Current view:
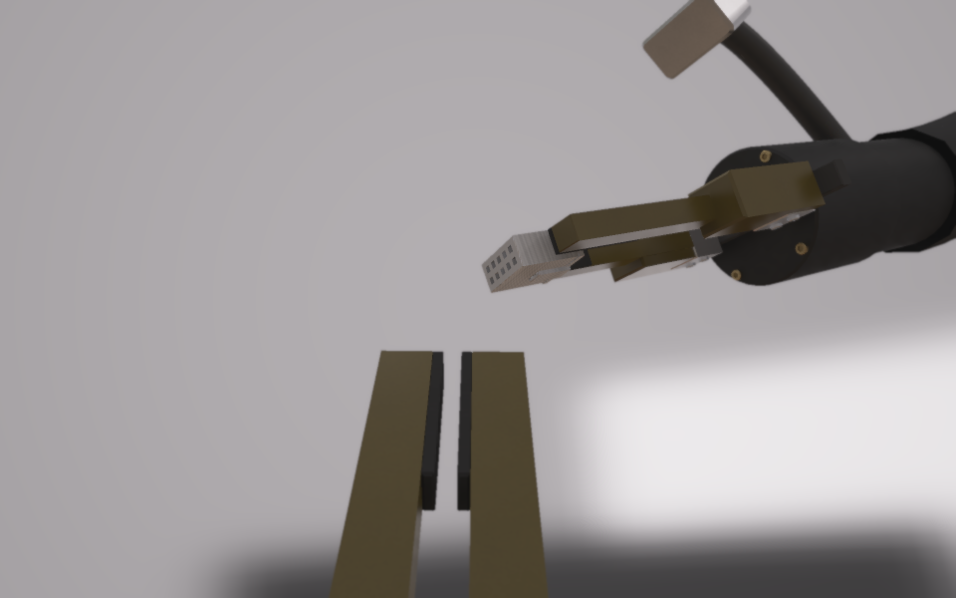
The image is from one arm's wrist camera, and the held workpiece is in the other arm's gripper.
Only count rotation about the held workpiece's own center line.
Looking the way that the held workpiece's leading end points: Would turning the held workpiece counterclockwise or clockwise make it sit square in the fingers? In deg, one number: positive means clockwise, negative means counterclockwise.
-4.2
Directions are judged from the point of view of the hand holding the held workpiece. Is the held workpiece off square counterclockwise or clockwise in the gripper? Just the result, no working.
Clockwise
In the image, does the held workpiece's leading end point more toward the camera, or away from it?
Toward
